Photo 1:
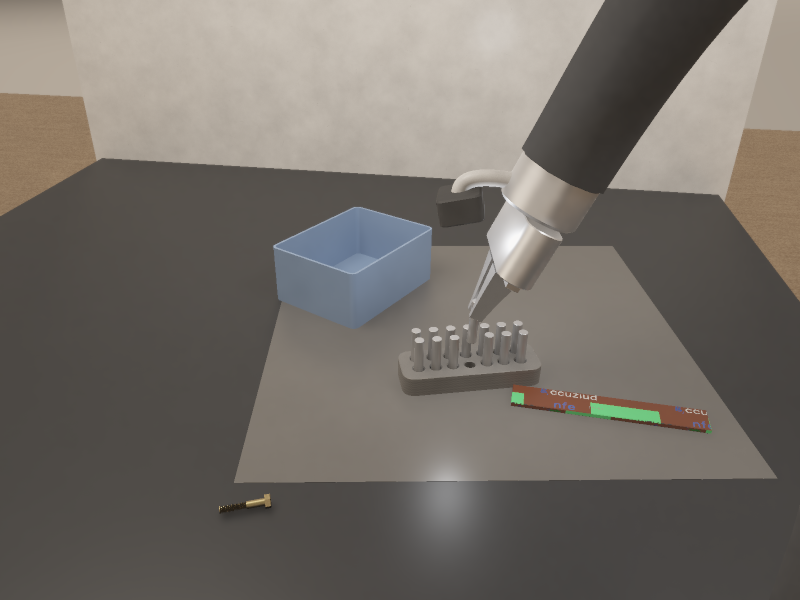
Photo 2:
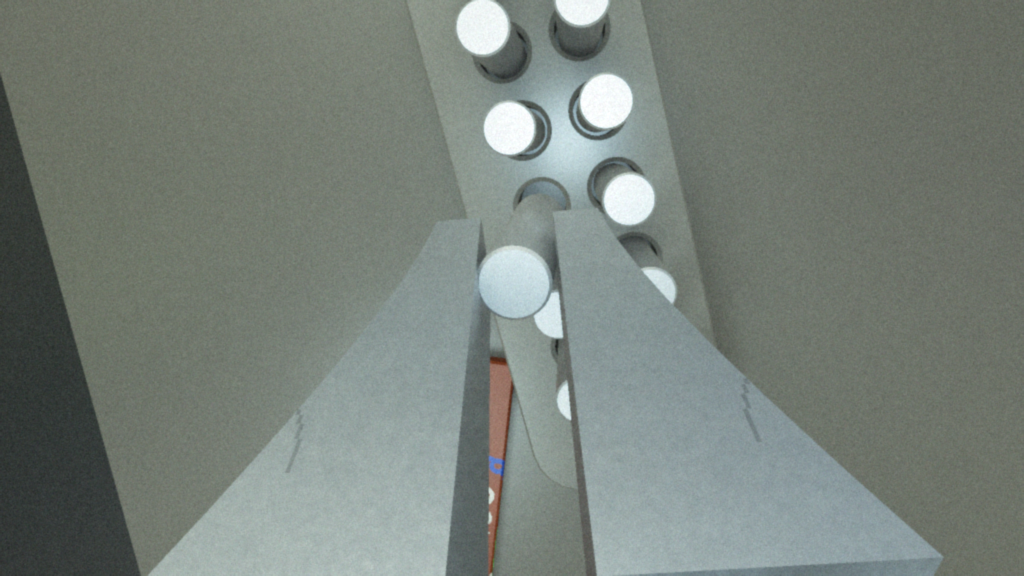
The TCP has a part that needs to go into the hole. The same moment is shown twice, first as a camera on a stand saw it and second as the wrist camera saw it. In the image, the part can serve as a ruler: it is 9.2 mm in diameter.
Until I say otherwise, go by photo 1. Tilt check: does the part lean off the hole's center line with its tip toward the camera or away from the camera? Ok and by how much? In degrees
Away, 1°
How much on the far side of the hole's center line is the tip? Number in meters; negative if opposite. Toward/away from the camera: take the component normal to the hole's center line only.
0.001
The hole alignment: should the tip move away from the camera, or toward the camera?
Toward
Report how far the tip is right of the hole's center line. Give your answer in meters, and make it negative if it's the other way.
0.000
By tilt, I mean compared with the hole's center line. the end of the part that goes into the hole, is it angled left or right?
left
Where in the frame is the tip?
(471, 341)
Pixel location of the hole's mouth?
(469, 364)
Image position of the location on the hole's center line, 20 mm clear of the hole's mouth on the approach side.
(471, 346)
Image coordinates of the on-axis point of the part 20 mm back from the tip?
(473, 323)
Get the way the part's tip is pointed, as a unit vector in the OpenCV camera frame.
[-0.07, 0.86, 0.51]
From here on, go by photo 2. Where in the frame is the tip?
(539, 218)
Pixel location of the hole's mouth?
(541, 206)
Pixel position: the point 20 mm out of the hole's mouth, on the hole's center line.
(537, 216)
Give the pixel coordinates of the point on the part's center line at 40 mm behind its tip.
(517, 274)
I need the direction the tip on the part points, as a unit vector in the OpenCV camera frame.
[0.11, -0.27, 0.96]
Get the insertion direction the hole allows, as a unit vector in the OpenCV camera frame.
[0.09, -0.22, 0.97]
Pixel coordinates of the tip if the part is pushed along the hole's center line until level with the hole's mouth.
(544, 204)
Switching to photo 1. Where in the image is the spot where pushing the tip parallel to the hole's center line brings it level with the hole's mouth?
(469, 363)
